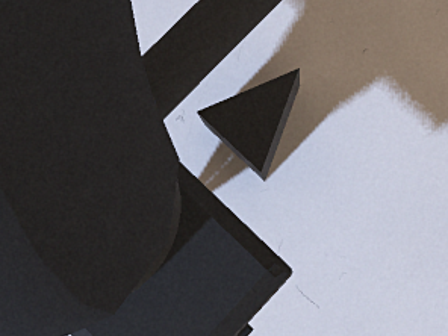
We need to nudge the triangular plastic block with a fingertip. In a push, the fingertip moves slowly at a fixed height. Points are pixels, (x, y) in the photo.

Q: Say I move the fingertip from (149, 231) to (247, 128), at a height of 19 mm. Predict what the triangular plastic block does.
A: It slides along with almost no turn.
